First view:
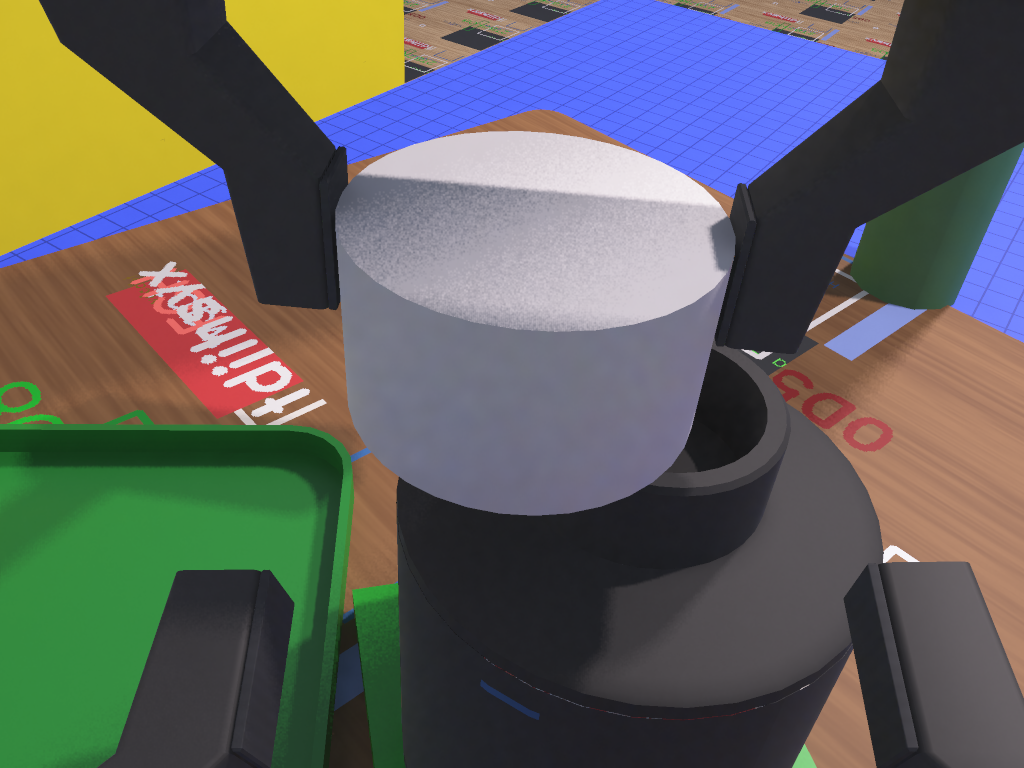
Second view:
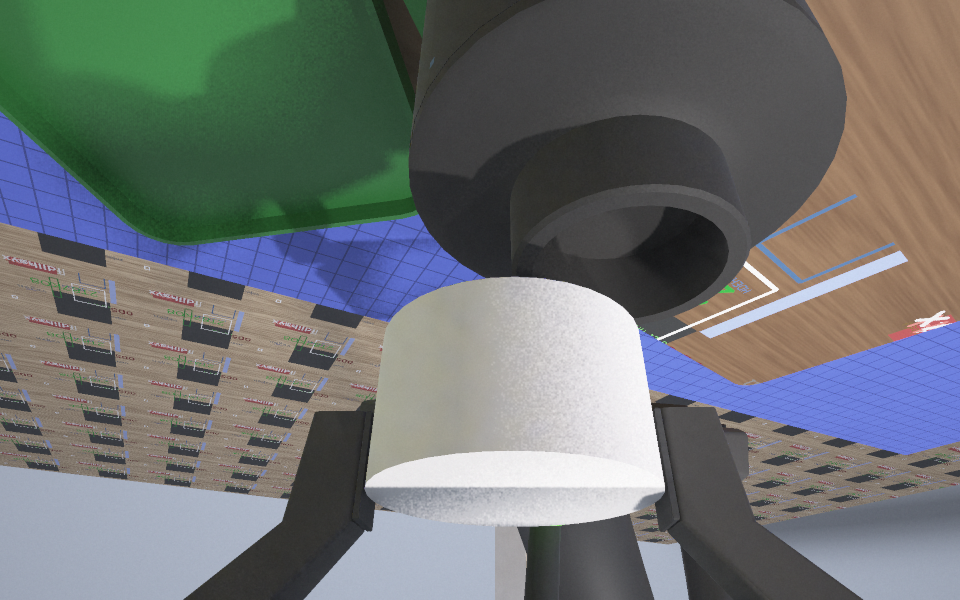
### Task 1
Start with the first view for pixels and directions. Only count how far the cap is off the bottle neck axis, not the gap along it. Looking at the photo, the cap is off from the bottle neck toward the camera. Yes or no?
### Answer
Yes
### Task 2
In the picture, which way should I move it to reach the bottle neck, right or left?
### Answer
right
